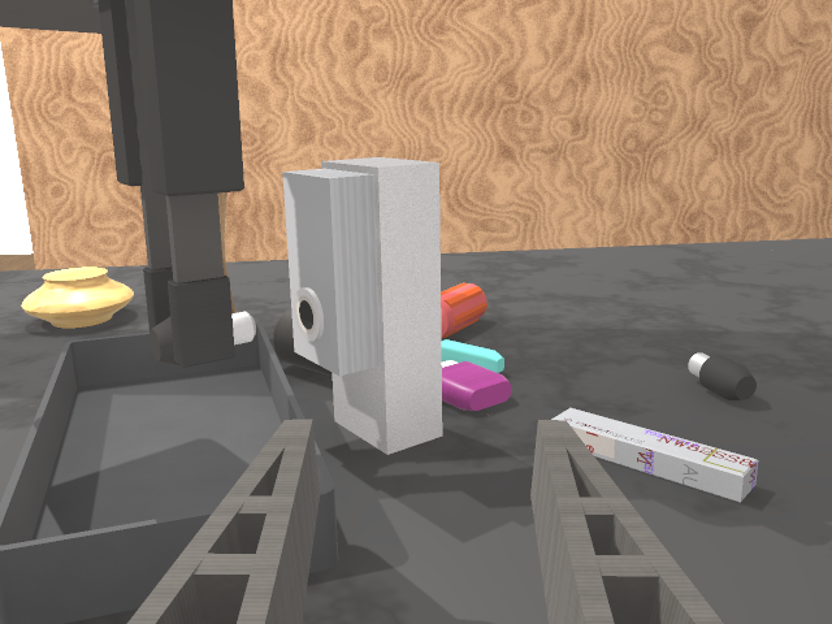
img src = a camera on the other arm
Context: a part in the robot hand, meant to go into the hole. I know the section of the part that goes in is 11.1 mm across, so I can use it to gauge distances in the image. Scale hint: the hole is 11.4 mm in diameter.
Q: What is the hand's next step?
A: It's lined up and straight, so guide it straight in.
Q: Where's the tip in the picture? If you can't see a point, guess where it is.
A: (251, 325)
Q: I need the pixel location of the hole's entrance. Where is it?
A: (306, 314)
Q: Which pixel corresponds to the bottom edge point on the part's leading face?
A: (253, 336)
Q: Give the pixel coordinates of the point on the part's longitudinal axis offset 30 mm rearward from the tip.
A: (169, 342)
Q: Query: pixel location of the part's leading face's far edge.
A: (247, 326)
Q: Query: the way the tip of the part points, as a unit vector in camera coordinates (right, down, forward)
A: [0.81, -0.17, 0.56]
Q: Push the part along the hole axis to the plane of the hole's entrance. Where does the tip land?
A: (306, 314)
